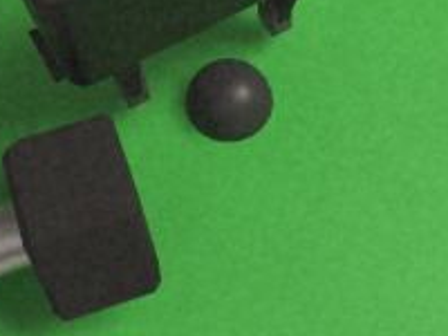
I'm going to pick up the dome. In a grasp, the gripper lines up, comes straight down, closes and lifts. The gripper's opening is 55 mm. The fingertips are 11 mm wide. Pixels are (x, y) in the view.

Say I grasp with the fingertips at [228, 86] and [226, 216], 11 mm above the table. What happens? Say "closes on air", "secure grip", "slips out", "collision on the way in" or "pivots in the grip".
collision on the way in
